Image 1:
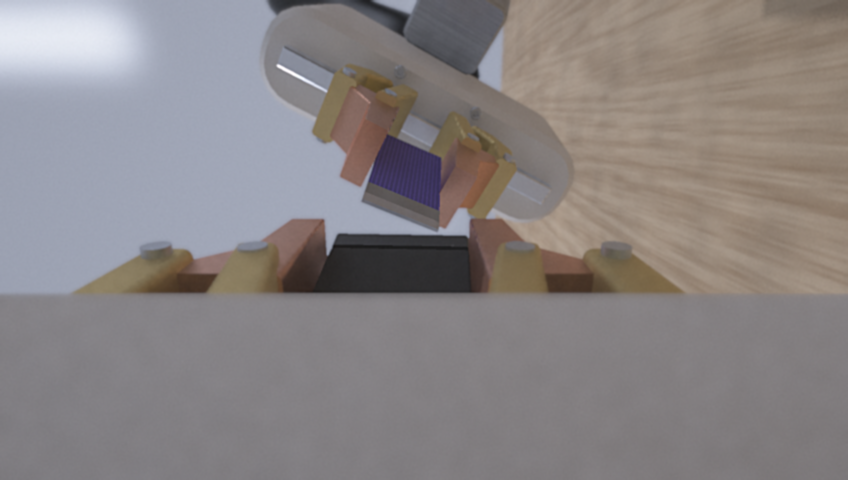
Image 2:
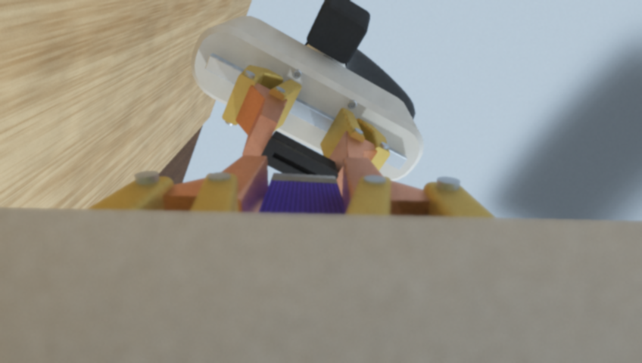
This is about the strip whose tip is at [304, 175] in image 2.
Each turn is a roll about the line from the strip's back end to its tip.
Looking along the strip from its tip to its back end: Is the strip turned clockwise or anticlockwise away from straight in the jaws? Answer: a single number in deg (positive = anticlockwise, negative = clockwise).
+3
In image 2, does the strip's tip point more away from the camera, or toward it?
Away
